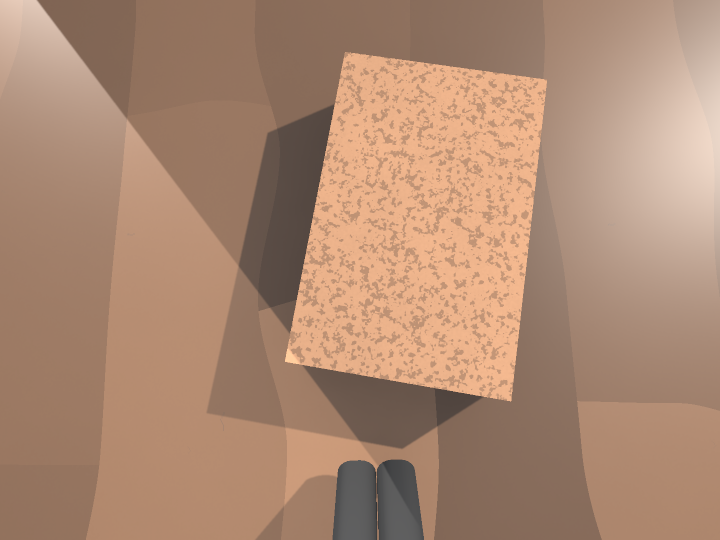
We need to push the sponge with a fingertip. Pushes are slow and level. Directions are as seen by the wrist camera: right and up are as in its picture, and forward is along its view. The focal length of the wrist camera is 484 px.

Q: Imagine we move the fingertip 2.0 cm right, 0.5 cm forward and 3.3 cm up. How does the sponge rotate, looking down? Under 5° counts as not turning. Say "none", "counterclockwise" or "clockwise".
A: counterclockwise

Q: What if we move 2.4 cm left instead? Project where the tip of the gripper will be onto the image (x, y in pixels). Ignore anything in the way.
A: [295, 468]

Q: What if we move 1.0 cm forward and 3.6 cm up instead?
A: [375, 342]
